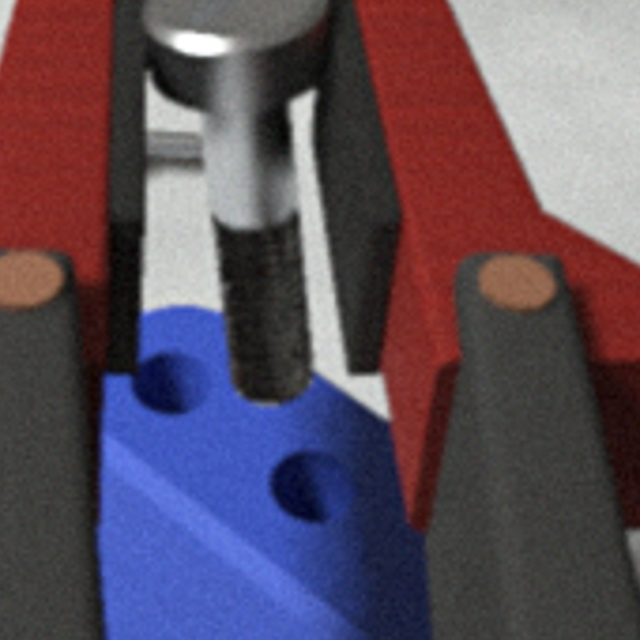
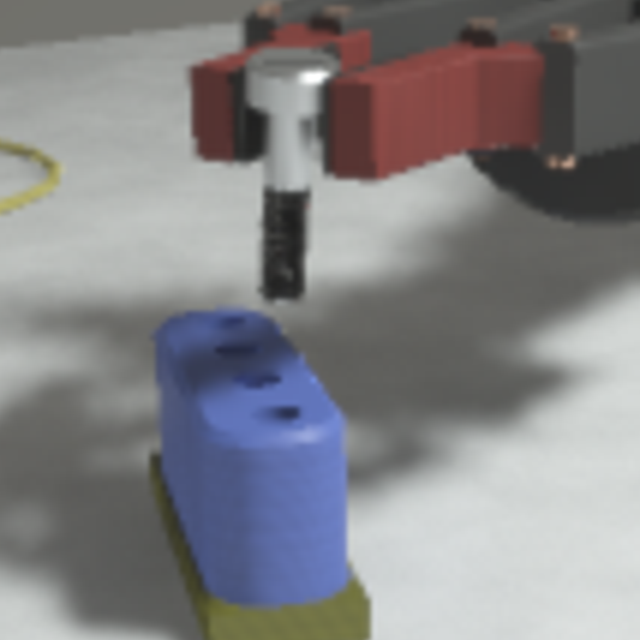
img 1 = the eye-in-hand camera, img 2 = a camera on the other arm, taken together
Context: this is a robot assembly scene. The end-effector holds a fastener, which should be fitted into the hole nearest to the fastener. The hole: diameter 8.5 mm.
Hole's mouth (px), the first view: (312, 486)
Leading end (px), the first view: (272, 377)
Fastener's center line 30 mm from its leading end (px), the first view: (244, 104)
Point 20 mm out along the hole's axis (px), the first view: (335, 338)
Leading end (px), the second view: (281, 295)
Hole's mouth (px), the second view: (256, 380)
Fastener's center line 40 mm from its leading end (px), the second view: (294, 64)
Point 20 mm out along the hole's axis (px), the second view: (251, 267)
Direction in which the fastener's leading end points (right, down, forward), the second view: [-0.07, 0.86, 0.50]
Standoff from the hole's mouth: 15.6 mm
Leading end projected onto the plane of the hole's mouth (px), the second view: (284, 383)
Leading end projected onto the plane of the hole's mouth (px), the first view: (257, 491)
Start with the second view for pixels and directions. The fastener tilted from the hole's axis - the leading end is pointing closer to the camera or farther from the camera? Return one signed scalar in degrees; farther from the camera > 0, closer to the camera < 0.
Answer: 9
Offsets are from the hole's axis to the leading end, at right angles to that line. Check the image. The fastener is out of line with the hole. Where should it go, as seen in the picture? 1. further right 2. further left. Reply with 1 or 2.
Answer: 2
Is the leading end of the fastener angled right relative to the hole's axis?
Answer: No
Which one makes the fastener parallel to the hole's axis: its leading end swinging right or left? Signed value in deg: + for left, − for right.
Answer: -5
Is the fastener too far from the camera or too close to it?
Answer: Too close to the camera, by 2.7 mm.
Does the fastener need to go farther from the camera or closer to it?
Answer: Farther from the camera, by 2.7 mm.
